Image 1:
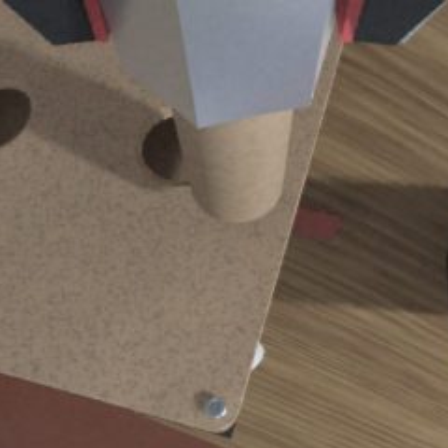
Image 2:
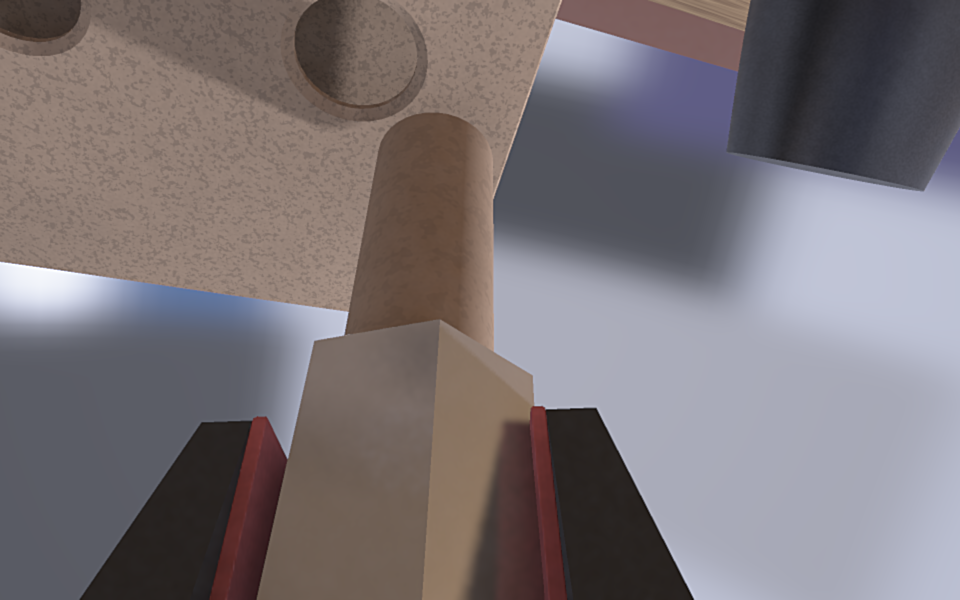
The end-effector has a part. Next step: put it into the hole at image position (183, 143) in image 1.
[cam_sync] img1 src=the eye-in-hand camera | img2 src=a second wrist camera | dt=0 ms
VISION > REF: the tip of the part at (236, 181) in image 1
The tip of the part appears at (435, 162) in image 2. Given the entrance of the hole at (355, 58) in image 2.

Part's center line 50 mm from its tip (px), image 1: (229, 48)
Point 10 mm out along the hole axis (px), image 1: (180, 122)
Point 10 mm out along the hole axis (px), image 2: (349, 87)
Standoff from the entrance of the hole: 9.3 mm
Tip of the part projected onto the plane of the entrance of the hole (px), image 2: (436, 134)
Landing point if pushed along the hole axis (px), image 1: (235, 197)
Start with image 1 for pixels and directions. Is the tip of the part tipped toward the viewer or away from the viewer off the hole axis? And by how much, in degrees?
Away, 1 degree
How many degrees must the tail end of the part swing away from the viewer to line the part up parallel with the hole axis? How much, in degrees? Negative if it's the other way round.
+1
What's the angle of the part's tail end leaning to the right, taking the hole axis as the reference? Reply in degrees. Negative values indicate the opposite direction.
-2
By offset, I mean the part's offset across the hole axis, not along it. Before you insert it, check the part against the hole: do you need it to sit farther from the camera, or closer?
Farther
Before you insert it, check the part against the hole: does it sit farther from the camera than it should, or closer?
Closer
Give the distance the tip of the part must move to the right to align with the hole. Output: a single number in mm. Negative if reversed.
-12.4
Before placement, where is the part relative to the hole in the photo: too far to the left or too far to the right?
It's too far to the right.
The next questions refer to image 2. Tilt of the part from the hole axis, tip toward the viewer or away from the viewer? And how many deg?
Toward, 2 degrees
